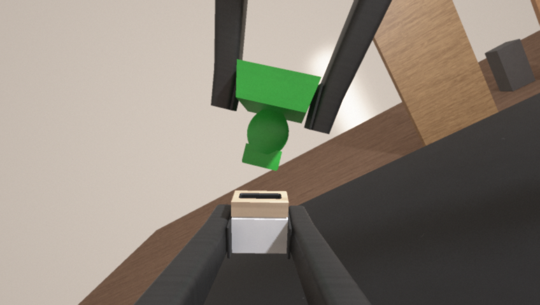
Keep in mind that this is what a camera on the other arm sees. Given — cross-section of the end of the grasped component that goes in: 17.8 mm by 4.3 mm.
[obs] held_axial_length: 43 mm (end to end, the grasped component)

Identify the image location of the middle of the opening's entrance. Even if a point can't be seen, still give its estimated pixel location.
(260, 195)
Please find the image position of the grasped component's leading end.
(259, 166)
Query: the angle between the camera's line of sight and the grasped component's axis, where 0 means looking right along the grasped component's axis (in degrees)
86.6
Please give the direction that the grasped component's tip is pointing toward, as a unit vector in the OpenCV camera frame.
[-0.23, 0.97, -0.01]
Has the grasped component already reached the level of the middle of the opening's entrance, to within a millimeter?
no
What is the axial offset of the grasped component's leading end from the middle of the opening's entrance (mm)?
12.5
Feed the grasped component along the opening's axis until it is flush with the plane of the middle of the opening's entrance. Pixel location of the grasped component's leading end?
(259, 190)
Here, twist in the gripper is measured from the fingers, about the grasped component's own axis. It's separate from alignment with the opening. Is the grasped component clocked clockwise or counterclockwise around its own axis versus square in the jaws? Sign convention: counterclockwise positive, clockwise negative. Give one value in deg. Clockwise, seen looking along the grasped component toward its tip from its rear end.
-6.7
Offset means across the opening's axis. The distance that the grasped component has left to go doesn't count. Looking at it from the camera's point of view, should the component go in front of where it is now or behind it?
front
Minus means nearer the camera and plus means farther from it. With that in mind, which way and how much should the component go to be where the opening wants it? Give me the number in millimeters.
-6.5 mm
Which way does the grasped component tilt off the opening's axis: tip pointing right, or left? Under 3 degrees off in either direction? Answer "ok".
left
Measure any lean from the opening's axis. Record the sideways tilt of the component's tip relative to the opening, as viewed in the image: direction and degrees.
Left, 12.8°
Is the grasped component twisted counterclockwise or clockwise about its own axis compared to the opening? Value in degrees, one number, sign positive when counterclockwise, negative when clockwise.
-6.7
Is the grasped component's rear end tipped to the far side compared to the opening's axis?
yes
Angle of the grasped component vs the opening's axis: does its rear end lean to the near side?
no
